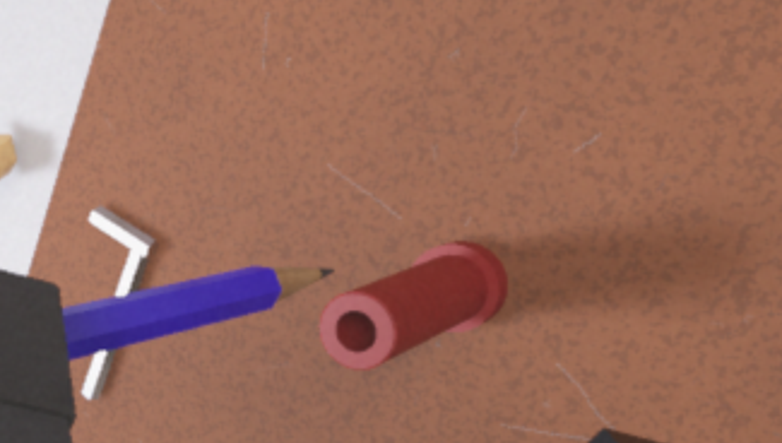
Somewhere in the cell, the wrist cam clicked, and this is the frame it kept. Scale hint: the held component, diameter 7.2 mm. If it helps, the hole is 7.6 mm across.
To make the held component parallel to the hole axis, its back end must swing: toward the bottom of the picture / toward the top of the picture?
down

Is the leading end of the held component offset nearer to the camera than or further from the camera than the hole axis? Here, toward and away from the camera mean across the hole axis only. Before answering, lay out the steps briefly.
Leading end at [332, 270], hole at [355, 331]
Gap along the axis ≈ 11.6 mm
Pushed straight in, it lands at [366, 258]
Its miss has a component of 38.6 px nearer to the camera
Scale that way ≈ 5.48 px/mm
Offset = 38.6 / 5.48 = 7.0 mm
Answer: nearer

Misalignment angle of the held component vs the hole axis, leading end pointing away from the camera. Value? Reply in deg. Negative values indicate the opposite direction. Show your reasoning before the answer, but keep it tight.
If it were straight, the held component would be seen about 30° from end-on
It's seen about 38° from end-on
Its back end leans 38 - 30 = 8° further from the camera, so its leading end points nearer to the camera
Answer: -8

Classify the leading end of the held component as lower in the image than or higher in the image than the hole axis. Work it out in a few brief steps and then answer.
Leading end at [332, 270], hole at [355, 331]
Gap along the axis ≈ 11.6 mm
Pushed straight in, it lands at [366, 258]
Its miss has a component of 63.8 px toward the top of the picture
Scale that way ≈ 5.79 px/mm
Offset = 63.8 / 5.79 = 11.0 mm
Answer: higher

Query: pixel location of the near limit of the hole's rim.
[374, 324]

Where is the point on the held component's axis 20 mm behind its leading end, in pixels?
[247, 290]

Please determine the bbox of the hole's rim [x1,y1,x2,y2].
[335, 310, 376, 352]
